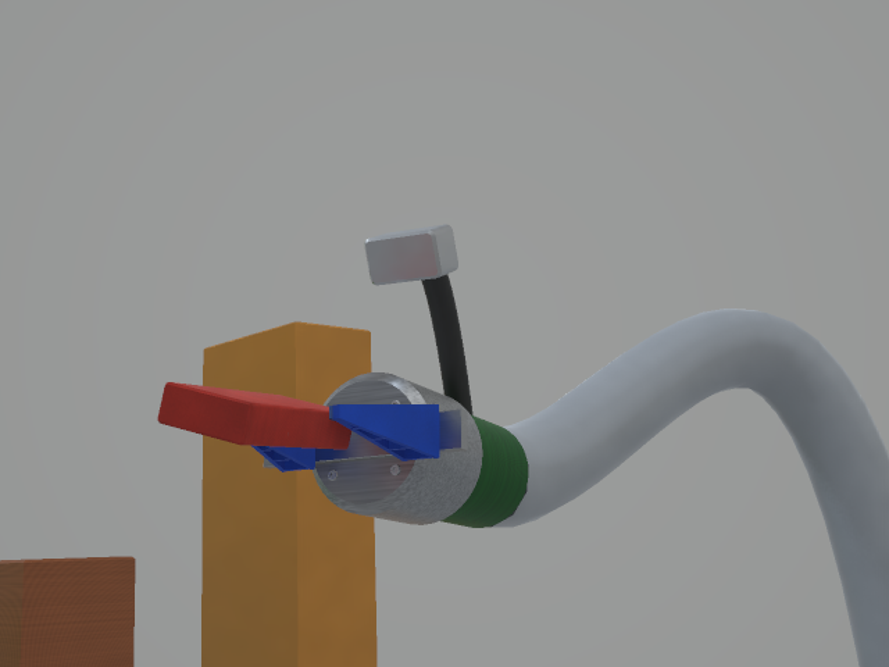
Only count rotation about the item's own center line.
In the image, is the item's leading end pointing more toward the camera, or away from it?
Toward

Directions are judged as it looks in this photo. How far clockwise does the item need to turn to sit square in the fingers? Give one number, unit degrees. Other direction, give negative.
-17

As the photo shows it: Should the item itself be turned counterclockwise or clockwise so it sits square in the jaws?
Counterclockwise

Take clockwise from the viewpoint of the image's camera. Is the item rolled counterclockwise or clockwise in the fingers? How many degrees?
Clockwise, 17°

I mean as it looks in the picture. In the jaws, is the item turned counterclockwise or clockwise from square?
Clockwise
